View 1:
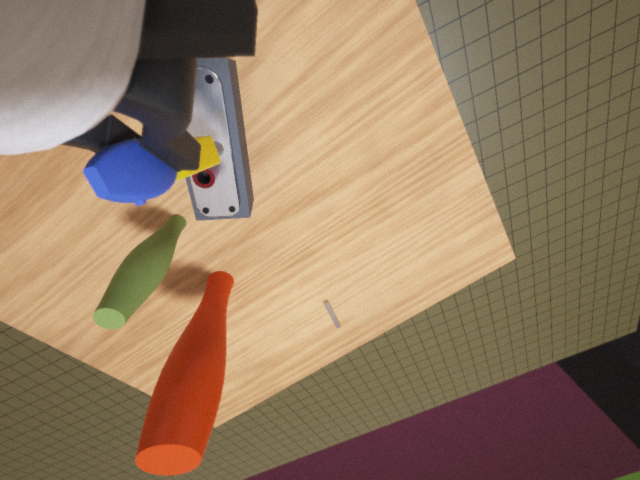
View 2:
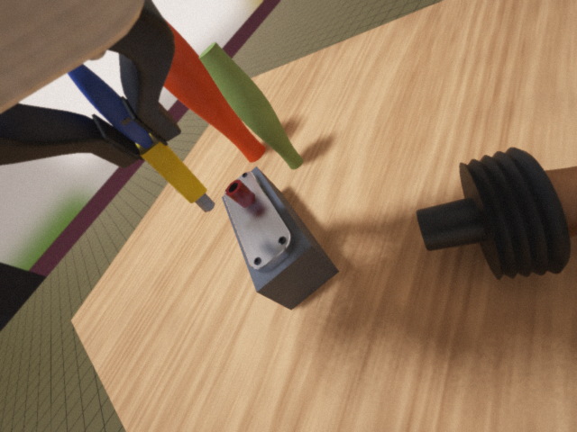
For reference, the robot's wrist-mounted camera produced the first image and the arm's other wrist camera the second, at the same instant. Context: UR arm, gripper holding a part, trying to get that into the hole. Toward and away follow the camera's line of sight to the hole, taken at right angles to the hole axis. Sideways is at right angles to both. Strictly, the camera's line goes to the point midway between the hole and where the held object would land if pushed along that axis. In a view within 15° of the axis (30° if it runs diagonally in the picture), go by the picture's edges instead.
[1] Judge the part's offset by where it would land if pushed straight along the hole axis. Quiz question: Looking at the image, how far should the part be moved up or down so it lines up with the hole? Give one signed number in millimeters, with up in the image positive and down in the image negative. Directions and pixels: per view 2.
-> +17.9 mm

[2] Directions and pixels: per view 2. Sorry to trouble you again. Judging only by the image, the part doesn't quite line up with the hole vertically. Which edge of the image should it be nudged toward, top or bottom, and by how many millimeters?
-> Top, 17.9 mm

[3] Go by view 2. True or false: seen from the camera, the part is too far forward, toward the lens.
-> True

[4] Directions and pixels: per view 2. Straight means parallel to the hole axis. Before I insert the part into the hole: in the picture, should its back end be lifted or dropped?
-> Dropped

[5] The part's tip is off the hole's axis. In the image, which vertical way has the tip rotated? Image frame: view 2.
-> Down

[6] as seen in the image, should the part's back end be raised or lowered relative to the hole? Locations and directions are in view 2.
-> it should be lowered.

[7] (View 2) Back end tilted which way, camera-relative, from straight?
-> Toward the camera.
